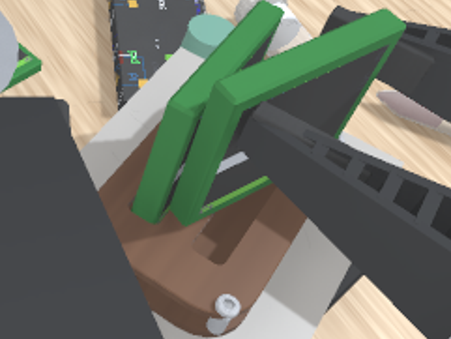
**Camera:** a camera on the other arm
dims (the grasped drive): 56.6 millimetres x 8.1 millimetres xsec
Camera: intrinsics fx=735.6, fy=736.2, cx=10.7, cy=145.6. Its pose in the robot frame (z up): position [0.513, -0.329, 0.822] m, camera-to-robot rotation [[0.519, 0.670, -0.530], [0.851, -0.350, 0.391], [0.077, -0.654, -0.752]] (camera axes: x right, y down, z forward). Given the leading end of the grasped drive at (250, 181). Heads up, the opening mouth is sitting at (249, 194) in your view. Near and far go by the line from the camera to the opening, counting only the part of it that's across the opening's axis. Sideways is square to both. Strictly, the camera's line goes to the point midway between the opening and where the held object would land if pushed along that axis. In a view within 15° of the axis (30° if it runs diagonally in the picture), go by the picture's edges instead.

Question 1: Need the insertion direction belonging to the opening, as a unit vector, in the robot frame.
[0.00, 0.00, -1.00]
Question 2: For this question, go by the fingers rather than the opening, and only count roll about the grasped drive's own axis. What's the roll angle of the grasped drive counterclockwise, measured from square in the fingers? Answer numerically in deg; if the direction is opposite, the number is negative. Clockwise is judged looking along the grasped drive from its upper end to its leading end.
-24
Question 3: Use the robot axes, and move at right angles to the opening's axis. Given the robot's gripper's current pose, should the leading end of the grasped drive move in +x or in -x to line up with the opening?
+x
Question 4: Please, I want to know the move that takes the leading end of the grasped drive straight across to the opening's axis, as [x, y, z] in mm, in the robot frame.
[2.3, -1.1, 0.0]
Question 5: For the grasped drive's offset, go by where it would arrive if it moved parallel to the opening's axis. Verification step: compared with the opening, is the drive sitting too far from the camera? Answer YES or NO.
YES
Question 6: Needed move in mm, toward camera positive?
2.0 mm
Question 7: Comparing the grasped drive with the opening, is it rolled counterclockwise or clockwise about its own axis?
Clockwise
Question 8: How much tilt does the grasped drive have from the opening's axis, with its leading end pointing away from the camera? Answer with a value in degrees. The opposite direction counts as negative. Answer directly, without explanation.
5
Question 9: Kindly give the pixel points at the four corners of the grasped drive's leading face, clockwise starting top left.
(171, 209), (310, 140), (324, 154), (184, 225)
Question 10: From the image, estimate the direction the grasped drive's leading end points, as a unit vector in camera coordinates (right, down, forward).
[-0.02, 0.61, 0.80]
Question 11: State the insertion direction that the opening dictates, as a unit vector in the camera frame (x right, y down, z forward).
[-0.08, 0.65, 0.75]
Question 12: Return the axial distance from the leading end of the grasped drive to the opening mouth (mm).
3.2 mm
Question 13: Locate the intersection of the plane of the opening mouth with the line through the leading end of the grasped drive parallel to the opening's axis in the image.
(247, 187)
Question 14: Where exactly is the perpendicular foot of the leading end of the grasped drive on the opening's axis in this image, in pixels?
(253, 187)
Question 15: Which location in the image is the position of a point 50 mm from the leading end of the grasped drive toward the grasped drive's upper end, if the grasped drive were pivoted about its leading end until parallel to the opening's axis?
(314, 58)
